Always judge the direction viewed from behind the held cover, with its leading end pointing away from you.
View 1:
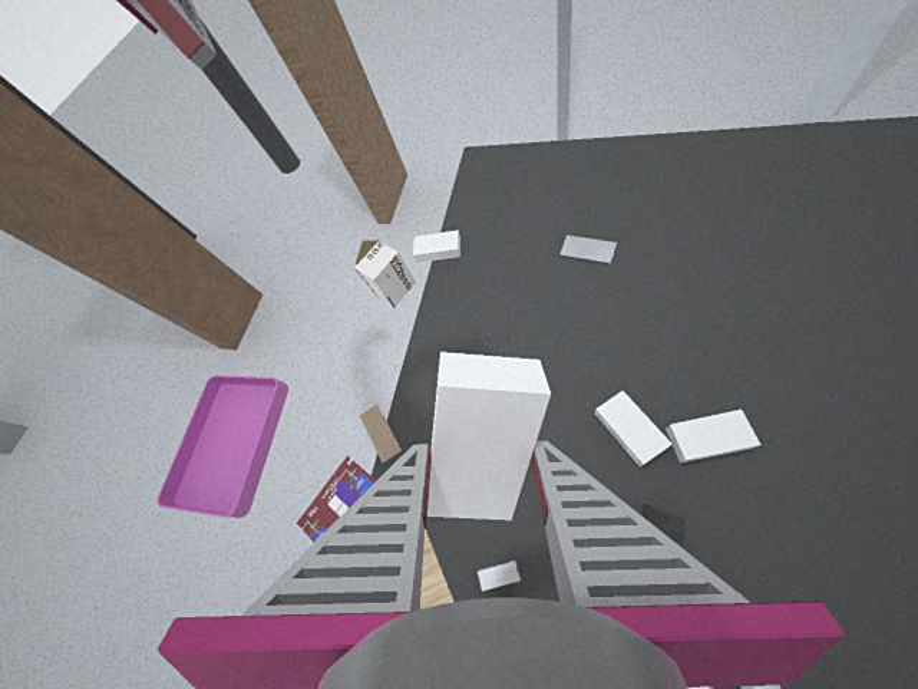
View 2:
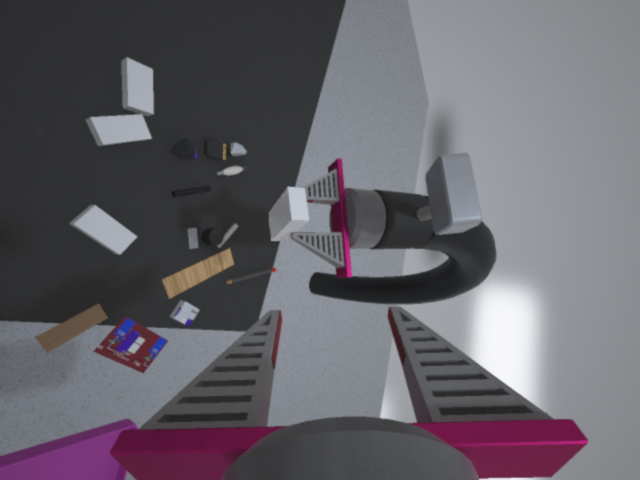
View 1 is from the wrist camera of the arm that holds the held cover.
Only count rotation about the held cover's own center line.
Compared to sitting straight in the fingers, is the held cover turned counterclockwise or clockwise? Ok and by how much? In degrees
8° clockwise
